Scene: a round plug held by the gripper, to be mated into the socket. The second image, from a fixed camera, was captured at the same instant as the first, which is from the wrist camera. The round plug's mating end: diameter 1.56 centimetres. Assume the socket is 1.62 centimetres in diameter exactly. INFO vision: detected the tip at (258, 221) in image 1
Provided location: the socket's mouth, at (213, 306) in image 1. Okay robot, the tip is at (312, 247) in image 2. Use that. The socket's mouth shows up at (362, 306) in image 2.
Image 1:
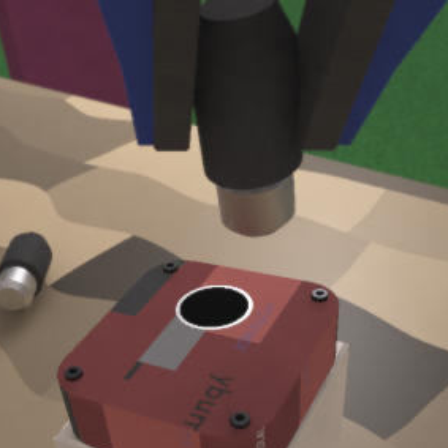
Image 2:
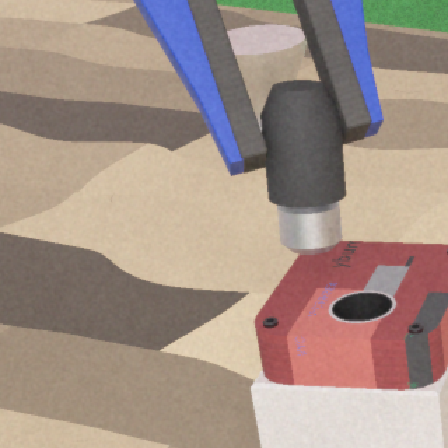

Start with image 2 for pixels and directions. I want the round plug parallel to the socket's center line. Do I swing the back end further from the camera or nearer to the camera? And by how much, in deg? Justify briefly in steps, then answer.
If it were straight, the round plug would be seen about 64° from end-on
It's seen about 71° from end-on
Its back end leans 71 - 64 = 7° further from the camera, so its tip points nearer to the camera
=> nearer, 7°
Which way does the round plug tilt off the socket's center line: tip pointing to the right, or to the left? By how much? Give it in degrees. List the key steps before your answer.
Tip at (312, 247)
30 mm back along its center line: (302, 135)
If it were straight, that would be at (296, 140)
The difference has a component of 6.9 px to the right
At about 4.1 px/mm, that's 6.9 / 4.1 = 1.7 mm
Its back end leans asin(1.7 / 30) = 3° that way, so its tip points to the left
=> left, 3°
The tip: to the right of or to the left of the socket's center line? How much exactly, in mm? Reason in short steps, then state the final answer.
Tip at (312, 247), socket at (362, 306)
Gap along the axis ≈ 20.3 mm
Pushed straight in, it lands at (322, 315)
Its miss has a component of 41.0 px to the left
Scale that way ≈ 3.82 px/mm
Offset = 41.0 / 3.82 = 10.7 mm
=> left, 10.7 mm
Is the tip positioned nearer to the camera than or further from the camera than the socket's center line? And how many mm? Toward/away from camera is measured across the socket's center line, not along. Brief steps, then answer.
Image 2: tip at (312, 247), socket at (362, 306)
Image 1: tip at (258, 221), socket at (213, 306)
Let g be the gap along the axis, d the offset away from image 2's camera, and s the offset to the right in image 2
s ≈ -10.7 mm
In image 2 it looks 16.9 mm out along the axis: 0.88 g + 0.48 d + 0.01 s = 16.9
In image 1 it looks 17.0 mm out along the axis: 0.82 g - 0.56 d + 0.08 s = 17.0
Solving: g = 20.4 mm, d = -2.0 mm
=> nearer, 2.0 mm
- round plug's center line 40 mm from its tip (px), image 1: (238, 20)
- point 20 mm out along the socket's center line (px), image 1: (207, 229)
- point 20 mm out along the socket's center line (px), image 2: (353, 240)
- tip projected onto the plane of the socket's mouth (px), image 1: (260, 301)
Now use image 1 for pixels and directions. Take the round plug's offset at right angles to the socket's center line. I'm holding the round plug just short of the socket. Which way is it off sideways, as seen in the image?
Right.
